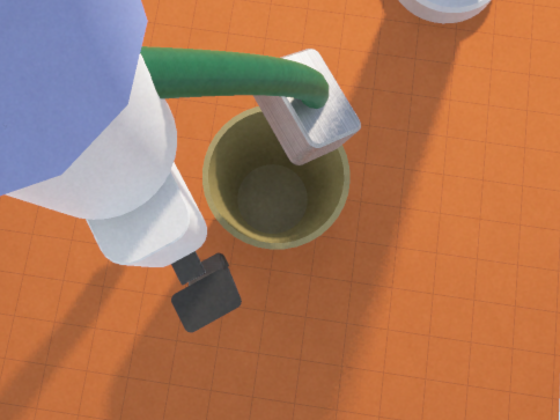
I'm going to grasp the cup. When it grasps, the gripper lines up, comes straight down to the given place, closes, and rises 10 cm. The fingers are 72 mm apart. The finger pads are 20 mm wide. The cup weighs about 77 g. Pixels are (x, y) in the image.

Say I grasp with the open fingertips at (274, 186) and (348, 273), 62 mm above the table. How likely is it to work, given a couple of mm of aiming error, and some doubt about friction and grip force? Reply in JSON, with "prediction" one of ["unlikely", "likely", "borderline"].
{"prediction": "likely"}
